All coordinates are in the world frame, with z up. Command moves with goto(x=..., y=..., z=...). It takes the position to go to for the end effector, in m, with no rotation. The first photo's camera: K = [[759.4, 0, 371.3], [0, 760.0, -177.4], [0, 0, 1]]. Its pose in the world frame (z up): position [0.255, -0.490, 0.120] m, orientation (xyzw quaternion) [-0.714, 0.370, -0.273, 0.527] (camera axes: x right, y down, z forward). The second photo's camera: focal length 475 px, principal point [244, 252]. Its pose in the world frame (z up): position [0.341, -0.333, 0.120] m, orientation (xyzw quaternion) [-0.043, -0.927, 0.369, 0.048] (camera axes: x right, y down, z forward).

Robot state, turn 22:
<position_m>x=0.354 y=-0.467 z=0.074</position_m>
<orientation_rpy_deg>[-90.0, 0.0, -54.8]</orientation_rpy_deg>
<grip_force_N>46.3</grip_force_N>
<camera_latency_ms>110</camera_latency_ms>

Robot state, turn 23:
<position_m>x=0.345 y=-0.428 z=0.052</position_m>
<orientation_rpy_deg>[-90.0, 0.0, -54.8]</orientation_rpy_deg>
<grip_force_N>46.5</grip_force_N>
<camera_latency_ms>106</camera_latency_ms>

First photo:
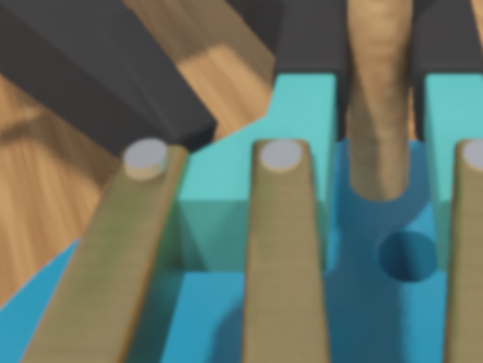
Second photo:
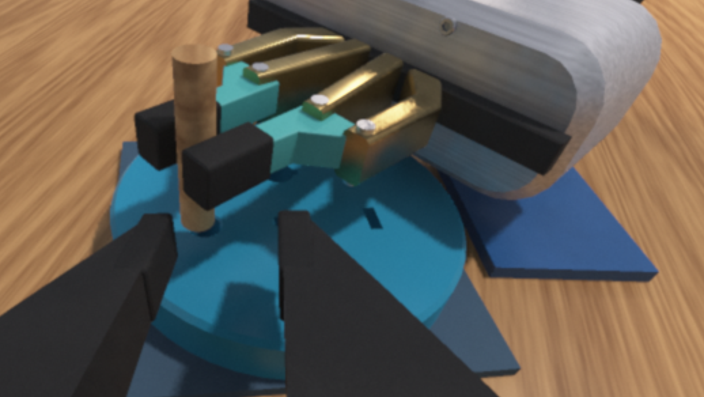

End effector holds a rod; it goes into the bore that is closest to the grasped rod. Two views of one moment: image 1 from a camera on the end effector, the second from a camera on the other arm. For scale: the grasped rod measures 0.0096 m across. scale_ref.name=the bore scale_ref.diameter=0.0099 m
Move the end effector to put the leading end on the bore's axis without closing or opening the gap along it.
goto(x=0.343, y=-0.435, z=0.052)
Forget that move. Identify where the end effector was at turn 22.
x=0.354 y=-0.467 z=0.074
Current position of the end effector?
x=0.345 y=-0.428 z=0.052
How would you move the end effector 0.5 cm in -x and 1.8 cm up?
goto(x=0.340, y=-0.428, z=0.070)
